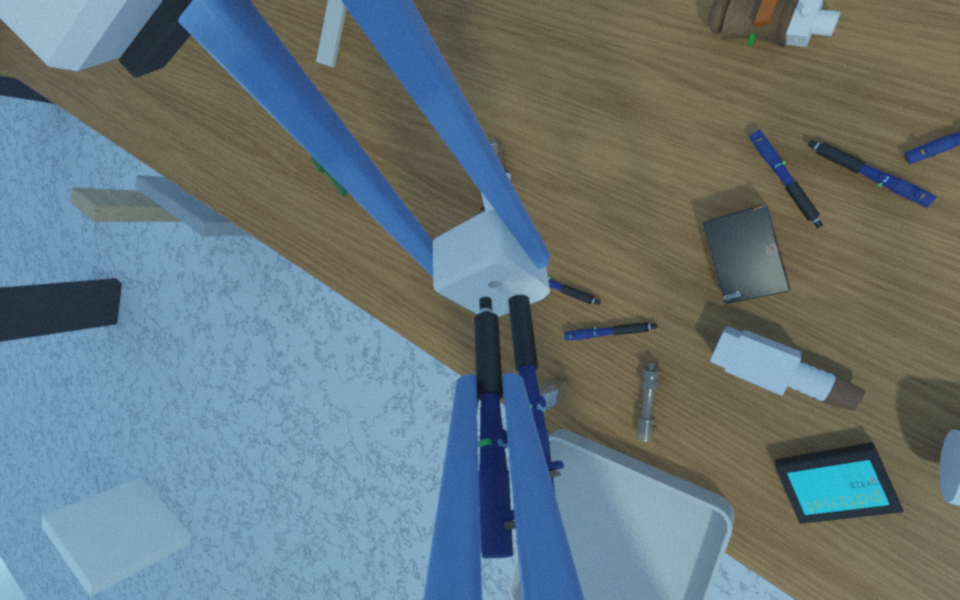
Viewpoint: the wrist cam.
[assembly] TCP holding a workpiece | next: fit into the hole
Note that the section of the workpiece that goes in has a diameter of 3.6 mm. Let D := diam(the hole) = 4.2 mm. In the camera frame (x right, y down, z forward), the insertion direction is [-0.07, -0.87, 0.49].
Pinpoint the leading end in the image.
(485, 299)
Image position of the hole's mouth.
(494, 284)
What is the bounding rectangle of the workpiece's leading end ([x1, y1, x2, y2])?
[479, 296, 491, 303]
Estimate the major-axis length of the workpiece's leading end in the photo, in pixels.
13 px
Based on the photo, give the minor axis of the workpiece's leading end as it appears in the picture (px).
7 px
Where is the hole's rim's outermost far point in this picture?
(495, 288)
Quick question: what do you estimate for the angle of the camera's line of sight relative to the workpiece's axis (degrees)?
57°
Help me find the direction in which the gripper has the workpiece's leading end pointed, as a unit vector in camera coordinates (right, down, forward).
[-0.03, -0.84, 0.54]
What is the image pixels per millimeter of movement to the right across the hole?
3.4
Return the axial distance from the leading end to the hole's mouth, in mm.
7.5 mm
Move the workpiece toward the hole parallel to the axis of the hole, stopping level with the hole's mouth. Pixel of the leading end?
(483, 277)
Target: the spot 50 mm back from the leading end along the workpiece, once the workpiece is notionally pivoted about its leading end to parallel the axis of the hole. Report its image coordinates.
(500, 484)
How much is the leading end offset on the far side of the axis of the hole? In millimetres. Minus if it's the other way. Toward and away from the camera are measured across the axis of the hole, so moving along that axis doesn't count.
-4.6
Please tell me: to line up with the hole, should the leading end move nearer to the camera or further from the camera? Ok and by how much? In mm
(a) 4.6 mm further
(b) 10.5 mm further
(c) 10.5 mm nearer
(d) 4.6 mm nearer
a
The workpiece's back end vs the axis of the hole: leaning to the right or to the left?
Left
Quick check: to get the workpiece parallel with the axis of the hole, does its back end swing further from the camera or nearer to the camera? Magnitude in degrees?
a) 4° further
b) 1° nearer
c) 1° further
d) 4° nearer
a
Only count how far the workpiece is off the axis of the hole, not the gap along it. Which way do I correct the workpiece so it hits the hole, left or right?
right
